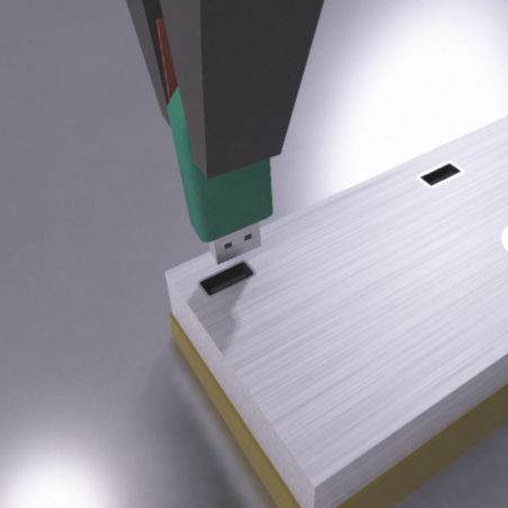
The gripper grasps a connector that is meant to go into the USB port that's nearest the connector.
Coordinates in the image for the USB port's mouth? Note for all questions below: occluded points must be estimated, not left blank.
(227, 278)
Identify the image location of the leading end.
(236, 249)
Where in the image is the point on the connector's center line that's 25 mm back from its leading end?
(226, 178)
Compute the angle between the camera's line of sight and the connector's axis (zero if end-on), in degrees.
39°
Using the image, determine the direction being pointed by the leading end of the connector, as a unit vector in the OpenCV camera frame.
[0.02, 0.69, 0.72]
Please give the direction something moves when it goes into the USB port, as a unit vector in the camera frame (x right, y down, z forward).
[0.00, 0.76, 0.65]
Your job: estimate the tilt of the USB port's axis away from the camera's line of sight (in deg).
41°
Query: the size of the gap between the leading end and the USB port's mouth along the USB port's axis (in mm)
4.2 mm
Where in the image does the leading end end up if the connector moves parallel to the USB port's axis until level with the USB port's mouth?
(236, 261)
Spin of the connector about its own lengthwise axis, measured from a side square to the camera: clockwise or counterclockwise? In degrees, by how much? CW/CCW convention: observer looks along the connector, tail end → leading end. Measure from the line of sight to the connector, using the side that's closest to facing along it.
Counterclockwise, 20°
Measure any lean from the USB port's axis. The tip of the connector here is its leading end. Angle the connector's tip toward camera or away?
toward
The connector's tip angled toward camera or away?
away
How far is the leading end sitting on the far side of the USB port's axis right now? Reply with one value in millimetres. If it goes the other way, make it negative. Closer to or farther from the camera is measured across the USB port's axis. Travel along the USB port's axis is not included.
5.4
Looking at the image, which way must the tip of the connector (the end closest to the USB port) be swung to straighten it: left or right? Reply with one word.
left
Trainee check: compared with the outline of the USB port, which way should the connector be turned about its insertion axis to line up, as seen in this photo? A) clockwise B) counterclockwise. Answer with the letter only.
B
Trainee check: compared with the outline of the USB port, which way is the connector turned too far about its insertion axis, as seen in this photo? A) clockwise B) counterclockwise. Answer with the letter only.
A
